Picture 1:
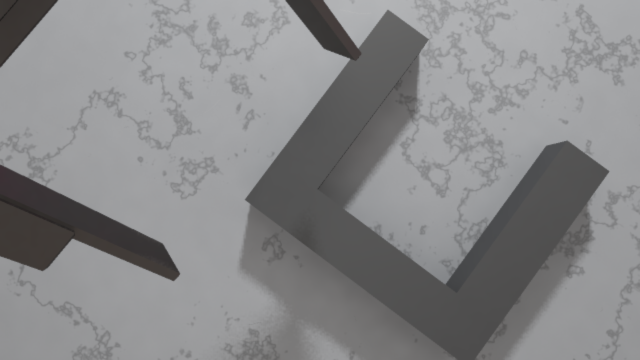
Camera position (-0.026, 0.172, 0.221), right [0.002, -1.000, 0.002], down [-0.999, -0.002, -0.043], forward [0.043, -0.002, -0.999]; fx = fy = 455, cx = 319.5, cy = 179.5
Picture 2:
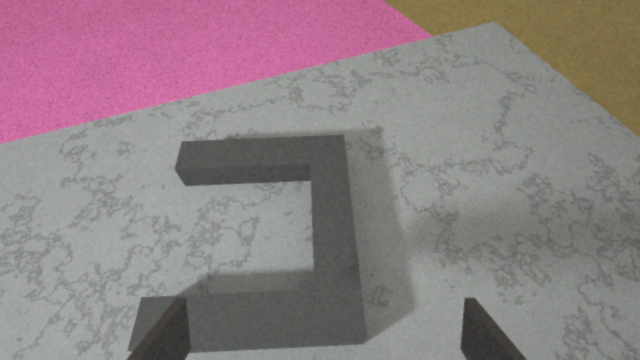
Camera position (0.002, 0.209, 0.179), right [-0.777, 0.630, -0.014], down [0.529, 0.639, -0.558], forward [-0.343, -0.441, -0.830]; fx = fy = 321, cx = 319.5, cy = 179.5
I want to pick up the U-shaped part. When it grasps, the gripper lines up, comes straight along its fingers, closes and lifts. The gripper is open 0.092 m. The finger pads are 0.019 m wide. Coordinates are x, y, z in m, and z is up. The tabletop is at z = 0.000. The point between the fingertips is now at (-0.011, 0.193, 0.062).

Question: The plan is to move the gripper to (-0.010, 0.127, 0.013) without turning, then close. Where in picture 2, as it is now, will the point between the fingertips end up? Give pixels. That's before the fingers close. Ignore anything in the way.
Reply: (247, 240)

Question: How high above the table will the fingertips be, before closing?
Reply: 0.013 m

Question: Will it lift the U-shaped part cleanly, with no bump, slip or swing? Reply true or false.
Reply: false
